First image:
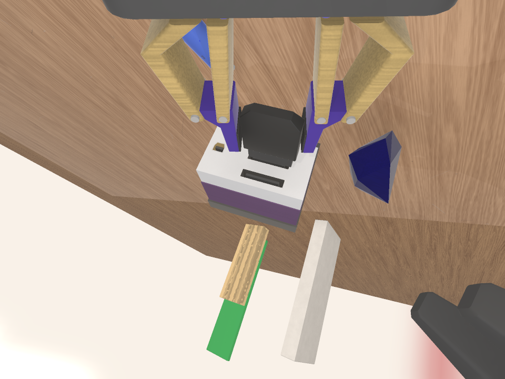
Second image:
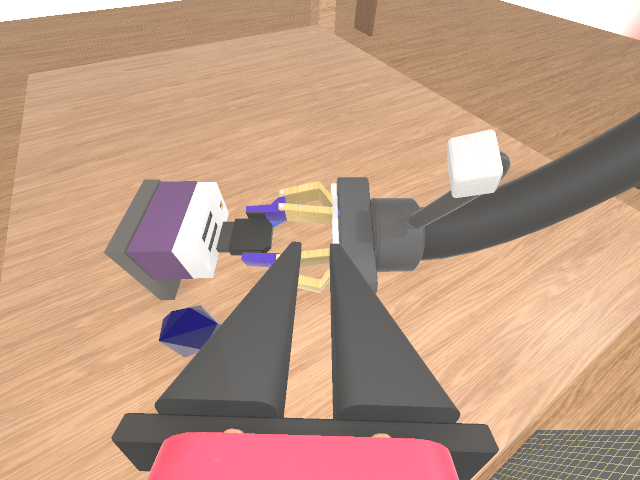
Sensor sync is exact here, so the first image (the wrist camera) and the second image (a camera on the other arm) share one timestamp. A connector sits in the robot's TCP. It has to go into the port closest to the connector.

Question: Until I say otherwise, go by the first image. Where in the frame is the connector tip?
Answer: (270, 158)

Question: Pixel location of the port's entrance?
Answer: (268, 160)

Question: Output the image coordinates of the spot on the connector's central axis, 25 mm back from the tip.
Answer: (271, 137)

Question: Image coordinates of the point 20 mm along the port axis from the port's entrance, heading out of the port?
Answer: (269, 145)

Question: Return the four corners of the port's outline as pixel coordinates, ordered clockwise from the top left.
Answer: (250, 151), (290, 162), (288, 169), (247, 158)

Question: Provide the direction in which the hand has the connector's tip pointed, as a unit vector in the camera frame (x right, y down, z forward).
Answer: [0.04, 0.42, 0.91]

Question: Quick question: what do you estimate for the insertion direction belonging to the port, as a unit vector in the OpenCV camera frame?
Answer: [0.04, 0.42, 0.91]

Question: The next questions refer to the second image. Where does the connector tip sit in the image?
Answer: (220, 236)

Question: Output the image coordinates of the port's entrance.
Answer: (213, 236)

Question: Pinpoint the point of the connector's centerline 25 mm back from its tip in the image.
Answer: (246, 236)

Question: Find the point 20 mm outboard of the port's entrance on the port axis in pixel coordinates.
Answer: (233, 236)

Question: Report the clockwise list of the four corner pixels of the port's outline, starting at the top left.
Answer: (215, 221), (217, 225), (210, 252), (208, 248)

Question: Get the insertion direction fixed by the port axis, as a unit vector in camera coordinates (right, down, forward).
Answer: [-1.00, 0.01, -0.02]

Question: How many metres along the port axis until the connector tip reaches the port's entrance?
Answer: 0.0087 m

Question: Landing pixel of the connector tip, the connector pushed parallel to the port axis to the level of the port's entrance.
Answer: (211, 236)

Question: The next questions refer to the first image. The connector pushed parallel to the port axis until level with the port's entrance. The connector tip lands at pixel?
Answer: (270, 164)

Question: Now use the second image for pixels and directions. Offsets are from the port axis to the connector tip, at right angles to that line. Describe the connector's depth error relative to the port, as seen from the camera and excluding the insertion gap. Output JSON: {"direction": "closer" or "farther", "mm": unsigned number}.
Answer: {"direction": "closer", "mm": 3.9}

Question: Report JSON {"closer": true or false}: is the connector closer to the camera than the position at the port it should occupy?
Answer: {"closer": true}

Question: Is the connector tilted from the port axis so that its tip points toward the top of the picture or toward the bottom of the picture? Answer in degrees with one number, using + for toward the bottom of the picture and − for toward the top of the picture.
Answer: 0

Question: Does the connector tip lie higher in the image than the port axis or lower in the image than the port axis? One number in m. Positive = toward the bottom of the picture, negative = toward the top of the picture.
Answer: 0.0001

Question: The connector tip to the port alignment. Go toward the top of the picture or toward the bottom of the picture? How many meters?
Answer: 0.0001 m up

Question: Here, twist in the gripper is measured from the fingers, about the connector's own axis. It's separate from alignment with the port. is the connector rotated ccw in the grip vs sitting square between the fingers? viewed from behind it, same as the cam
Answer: no
